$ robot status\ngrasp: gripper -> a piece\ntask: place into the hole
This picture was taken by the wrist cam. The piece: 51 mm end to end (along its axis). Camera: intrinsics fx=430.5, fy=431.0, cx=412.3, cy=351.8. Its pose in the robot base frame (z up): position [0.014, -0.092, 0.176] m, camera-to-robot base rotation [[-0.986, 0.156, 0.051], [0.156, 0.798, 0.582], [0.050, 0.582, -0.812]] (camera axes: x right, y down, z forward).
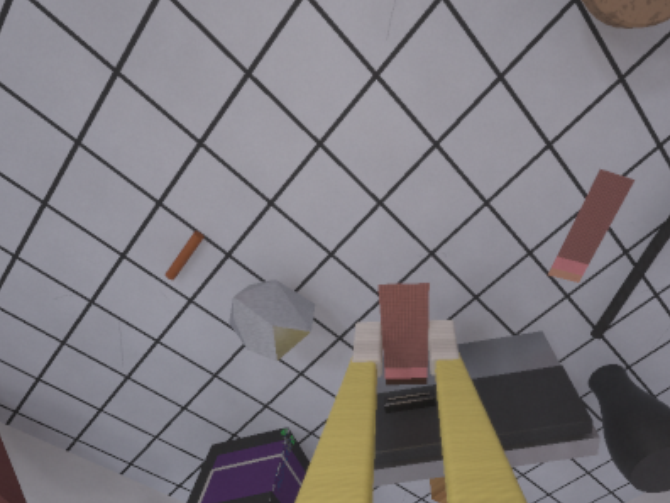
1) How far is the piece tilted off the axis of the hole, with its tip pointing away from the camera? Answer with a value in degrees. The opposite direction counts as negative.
10

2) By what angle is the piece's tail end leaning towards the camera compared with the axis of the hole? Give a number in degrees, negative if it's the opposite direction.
10

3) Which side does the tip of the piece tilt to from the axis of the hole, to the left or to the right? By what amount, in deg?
7 degrees left

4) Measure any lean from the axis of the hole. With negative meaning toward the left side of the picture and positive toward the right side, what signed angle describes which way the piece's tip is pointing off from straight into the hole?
-7°

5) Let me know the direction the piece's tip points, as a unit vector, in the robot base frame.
[0.14, 0.98, -0.15]

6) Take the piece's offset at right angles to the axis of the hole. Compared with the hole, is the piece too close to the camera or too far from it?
Too close

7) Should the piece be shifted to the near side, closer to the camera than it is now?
No

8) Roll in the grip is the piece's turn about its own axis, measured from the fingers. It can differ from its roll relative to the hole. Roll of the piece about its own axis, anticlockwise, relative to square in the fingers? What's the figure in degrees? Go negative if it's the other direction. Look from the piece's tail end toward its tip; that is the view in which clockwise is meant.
0

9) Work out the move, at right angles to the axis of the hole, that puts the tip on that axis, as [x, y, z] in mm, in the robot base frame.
[0.5, 0.0, -2.0]
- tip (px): (406, 384)
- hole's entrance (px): (408, 397)
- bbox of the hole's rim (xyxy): [388, 392, 429, 401]
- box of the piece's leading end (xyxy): [386, 383, 426, 385]
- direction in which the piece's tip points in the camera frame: [0.01, 0.71, 0.70]
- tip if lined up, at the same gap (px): (405, 381)
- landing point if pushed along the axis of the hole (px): (410, 399)
